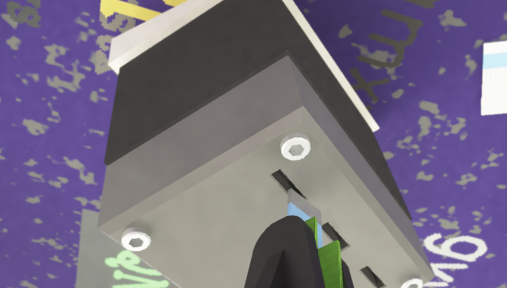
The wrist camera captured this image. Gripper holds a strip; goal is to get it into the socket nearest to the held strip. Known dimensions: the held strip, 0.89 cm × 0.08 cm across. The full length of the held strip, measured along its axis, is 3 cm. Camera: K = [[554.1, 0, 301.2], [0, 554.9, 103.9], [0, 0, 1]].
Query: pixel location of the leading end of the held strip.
(304, 201)
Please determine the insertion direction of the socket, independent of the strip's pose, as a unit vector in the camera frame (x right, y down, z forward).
[-0.18, -0.58, 0.80]
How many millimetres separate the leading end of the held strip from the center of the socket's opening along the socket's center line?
1.5 mm
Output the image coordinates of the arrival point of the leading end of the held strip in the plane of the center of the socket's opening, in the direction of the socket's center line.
(303, 195)
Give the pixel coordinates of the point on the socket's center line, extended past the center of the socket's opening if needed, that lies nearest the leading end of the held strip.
(290, 192)
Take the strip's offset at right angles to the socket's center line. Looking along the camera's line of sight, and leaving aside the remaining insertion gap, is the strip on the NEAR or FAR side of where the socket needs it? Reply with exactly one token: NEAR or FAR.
FAR
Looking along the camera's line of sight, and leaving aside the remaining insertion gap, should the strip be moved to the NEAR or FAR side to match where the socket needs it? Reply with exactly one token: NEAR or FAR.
NEAR
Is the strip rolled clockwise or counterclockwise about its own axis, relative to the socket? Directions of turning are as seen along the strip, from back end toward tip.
Counterclockwise
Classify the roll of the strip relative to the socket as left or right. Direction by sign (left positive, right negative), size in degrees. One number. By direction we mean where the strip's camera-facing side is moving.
12
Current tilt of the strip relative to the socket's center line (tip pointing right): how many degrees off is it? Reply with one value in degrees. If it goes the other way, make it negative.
10
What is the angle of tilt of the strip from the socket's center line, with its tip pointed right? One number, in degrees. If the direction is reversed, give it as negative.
10
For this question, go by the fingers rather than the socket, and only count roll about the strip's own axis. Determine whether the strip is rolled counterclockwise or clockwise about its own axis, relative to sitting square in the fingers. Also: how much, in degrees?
Counterclockwise, 8 degrees
